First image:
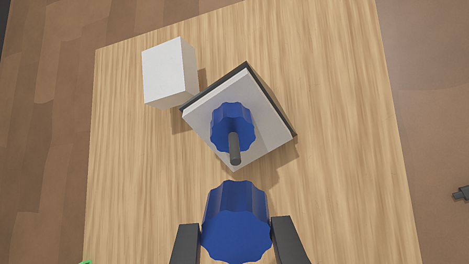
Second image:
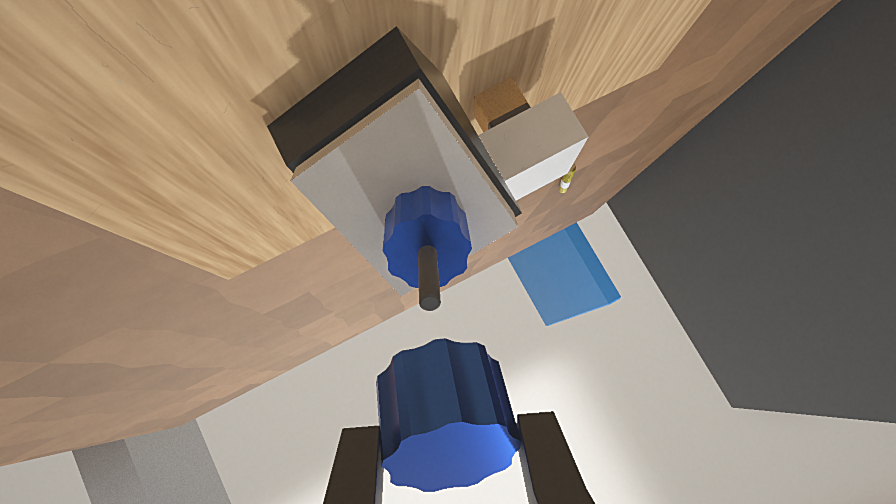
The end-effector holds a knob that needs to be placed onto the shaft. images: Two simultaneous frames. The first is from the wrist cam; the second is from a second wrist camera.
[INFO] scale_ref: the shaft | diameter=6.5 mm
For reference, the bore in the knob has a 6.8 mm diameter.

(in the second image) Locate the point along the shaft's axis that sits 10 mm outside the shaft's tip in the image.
(431, 326)

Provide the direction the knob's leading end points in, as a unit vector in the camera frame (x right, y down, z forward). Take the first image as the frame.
[0.04, -0.40, 0.91]

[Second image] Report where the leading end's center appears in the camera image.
(438, 377)

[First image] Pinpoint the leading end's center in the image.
(237, 205)

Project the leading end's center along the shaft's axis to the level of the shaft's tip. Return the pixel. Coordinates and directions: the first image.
(233, 164)

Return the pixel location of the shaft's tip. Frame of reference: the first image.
(235, 162)

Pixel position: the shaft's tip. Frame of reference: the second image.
(430, 304)

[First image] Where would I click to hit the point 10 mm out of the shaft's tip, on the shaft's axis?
(236, 173)

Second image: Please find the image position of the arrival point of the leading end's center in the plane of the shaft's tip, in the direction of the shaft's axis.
(433, 299)

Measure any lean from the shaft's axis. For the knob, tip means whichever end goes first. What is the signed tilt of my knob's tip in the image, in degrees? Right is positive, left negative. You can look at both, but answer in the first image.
5°

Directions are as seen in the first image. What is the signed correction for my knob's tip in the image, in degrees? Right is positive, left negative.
-5°

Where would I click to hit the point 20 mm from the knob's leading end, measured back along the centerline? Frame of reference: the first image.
(235, 236)

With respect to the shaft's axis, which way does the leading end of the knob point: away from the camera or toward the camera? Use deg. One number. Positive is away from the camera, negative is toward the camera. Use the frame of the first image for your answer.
+9

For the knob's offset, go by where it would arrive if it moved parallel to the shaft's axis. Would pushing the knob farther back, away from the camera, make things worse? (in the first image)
Yes

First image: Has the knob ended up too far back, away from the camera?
Yes

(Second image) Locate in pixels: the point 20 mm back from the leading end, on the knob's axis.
(451, 454)
